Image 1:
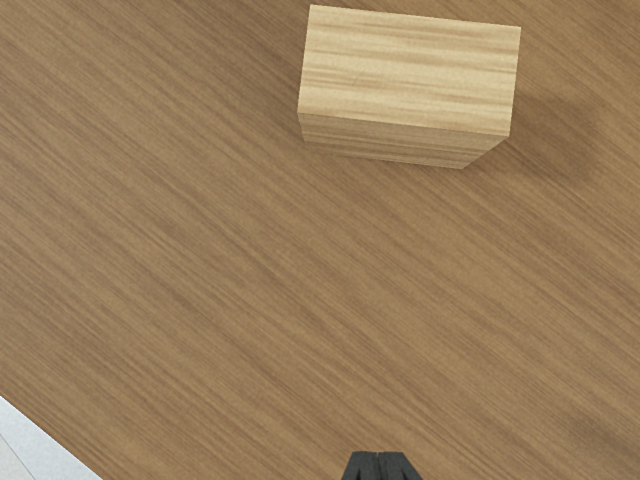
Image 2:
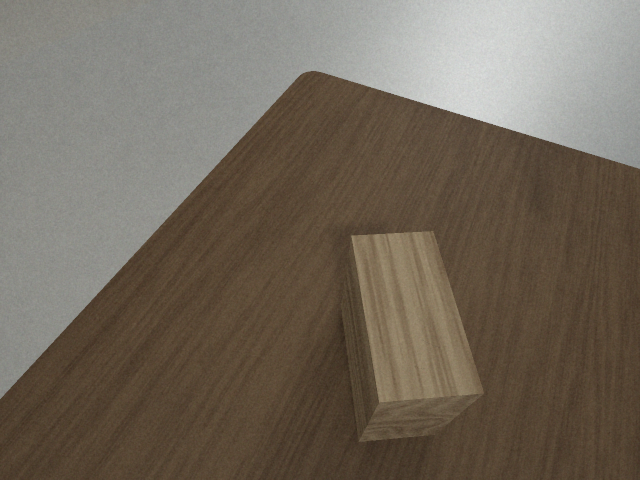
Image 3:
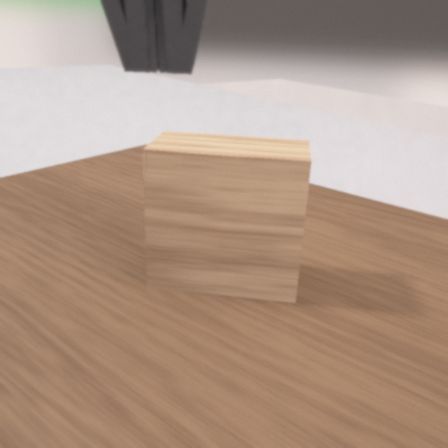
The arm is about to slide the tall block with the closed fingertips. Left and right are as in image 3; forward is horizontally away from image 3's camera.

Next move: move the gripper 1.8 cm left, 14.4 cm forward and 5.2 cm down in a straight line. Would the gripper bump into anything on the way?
Yes
